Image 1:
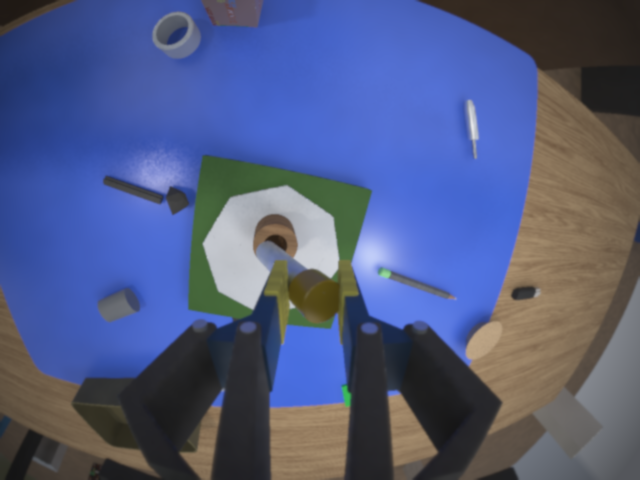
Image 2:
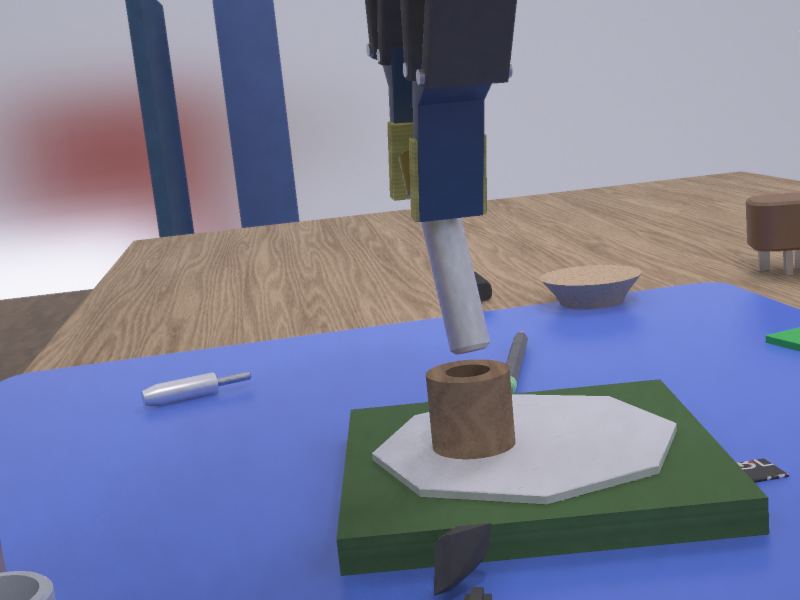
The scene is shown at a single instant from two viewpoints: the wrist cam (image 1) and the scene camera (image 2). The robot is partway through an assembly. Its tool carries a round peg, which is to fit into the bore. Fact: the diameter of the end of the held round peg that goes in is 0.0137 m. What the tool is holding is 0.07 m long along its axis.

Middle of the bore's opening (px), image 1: (275,245)
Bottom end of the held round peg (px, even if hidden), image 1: (266,251)
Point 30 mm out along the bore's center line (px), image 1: (276,265)
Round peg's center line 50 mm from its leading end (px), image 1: (301,283)
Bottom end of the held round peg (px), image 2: (471,351)
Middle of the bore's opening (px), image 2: (467,370)
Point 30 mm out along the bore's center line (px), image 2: (459,284)
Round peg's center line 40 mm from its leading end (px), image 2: (444,236)
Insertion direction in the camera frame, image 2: [0.10, 0.97, 0.20]
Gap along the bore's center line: 8.2 mm
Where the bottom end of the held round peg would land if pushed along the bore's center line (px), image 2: (473,374)
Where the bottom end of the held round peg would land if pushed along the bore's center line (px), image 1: (266,246)

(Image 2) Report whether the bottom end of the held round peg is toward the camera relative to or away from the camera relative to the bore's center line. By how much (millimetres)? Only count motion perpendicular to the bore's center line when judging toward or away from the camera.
Toward, 5.6 mm

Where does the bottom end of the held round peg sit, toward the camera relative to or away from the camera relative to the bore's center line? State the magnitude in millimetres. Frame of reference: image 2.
Toward, 5.6 mm

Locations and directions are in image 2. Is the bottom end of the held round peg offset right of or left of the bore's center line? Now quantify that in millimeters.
Right, 1.8 mm

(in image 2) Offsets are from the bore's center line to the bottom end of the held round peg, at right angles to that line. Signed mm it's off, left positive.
-1.8 mm

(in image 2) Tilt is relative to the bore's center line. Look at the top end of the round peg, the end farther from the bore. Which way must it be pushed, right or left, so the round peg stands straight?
Right

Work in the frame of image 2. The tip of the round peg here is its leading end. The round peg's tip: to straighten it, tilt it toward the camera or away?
Away, by 18°.

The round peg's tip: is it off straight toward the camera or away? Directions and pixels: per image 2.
Toward, by 18°.

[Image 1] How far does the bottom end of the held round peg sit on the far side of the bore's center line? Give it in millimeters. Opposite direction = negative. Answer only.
0.4
